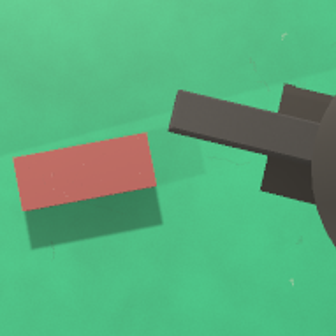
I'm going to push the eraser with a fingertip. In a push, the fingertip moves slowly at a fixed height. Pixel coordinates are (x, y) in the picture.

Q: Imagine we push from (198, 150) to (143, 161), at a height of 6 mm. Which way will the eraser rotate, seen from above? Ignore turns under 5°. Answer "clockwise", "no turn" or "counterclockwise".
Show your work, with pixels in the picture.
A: In the picture, it goes mostly left.
The center of mass is at (85, 172).
The push's line passes through the center of mass.
Pushing left, through the center of mass, slides it with almost no turn.
Answer: no turn
